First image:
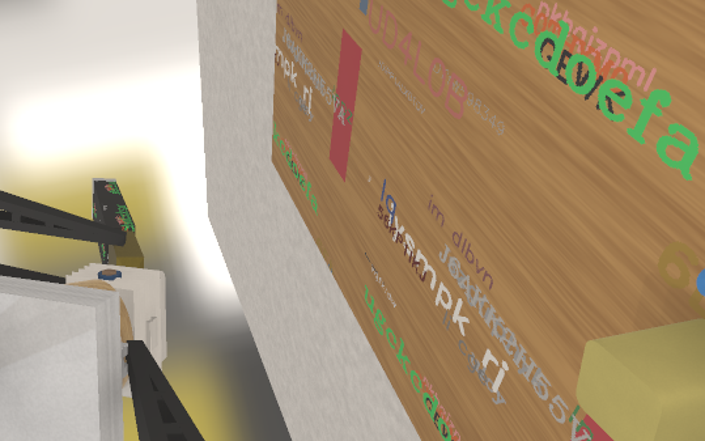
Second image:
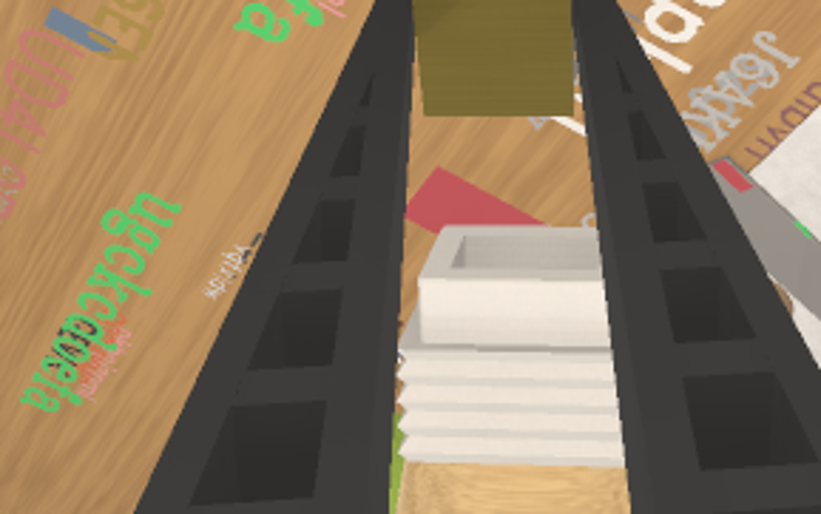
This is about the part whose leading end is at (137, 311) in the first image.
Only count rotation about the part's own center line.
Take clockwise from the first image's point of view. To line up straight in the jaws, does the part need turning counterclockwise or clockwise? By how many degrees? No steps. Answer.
clockwise, 3.6 deg
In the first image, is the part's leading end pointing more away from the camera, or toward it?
away
